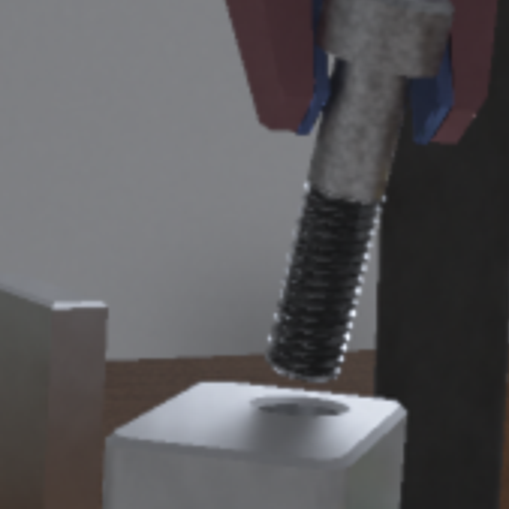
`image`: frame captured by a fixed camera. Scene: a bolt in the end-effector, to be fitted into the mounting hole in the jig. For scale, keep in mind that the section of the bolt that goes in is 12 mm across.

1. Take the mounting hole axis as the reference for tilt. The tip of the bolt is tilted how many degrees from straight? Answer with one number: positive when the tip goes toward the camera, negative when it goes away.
-11°
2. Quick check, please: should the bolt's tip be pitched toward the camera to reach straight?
Yes
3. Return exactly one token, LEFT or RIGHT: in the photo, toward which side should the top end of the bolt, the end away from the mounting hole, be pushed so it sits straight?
LEFT
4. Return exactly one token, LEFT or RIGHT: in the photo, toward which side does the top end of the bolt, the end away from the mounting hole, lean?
RIGHT
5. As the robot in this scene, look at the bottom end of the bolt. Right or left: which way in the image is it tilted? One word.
left
